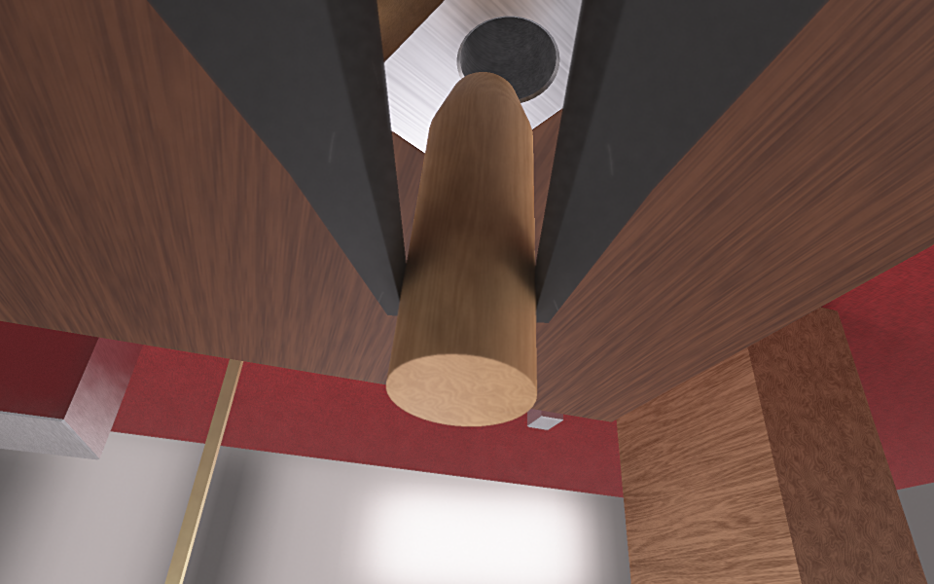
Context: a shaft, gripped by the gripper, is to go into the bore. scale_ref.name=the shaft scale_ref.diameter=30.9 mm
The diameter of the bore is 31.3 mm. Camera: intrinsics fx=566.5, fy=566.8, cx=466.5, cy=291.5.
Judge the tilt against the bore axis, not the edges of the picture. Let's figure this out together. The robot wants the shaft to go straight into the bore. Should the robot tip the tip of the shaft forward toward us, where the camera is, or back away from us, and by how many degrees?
Forward toward us, 7 degrees.

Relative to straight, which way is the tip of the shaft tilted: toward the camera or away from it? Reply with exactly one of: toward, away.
away
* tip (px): [483, 103]
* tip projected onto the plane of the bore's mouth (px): [484, 70]
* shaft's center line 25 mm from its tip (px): [479, 153]

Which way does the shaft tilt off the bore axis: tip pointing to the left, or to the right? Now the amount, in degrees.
right, 1°

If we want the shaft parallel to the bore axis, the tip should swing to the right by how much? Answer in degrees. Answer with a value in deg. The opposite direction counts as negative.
-1
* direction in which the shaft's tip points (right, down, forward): [0.06, -0.79, 0.61]

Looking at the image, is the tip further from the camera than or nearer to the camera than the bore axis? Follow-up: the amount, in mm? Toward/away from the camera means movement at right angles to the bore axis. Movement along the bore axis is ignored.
further, 2.6 mm

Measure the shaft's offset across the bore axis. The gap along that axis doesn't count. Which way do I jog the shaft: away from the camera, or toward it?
toward
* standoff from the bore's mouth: 15.9 mm
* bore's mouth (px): [507, 63]
